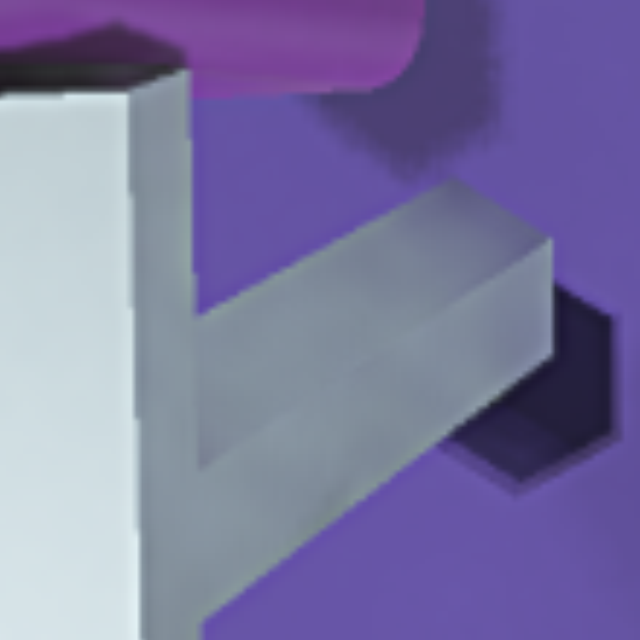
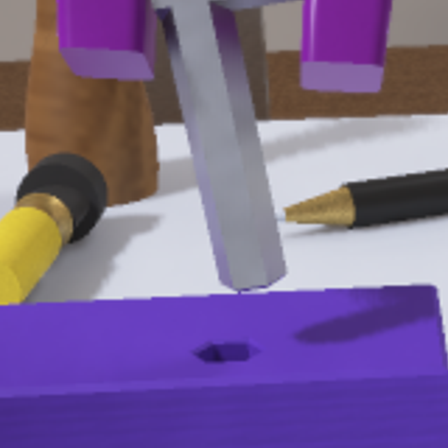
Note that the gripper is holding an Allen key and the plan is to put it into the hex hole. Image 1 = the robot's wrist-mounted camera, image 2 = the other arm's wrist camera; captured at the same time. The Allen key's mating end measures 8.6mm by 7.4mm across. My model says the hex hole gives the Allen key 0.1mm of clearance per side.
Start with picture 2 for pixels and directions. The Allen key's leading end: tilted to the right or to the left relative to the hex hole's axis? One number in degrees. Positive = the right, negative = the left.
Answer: +7.3
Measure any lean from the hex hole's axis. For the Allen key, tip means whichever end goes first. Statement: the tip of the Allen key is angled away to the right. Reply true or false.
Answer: true
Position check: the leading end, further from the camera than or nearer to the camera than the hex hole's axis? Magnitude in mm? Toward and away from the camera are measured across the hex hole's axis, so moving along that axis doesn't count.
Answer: 0.9 mm nearer
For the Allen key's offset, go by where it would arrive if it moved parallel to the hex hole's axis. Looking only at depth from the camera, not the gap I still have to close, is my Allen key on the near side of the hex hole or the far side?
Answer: It's on the near side.
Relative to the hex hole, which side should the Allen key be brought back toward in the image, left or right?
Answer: Left
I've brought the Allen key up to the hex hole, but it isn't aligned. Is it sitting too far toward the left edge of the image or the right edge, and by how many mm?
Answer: The right edge, 3.9 mm
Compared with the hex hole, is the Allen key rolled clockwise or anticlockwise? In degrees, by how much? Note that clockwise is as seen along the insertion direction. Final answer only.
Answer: 2.5° clockwise
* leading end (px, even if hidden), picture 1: [458, 288]
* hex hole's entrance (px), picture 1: [516, 373]
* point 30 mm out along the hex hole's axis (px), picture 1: [238, 459]
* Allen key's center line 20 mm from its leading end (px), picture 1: [270, 410]
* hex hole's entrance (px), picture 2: [228, 350]
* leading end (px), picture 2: [254, 281]
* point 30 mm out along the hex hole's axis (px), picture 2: [208, 117]
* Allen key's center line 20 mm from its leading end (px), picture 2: [221, 126]
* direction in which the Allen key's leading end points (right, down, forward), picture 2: [0.15, 0.92, 0.37]
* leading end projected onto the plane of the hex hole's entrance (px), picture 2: [259, 349]
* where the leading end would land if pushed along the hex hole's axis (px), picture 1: [529, 272]
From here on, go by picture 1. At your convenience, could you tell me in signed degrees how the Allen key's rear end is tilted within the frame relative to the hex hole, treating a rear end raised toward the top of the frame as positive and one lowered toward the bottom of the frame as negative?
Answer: -7.1°
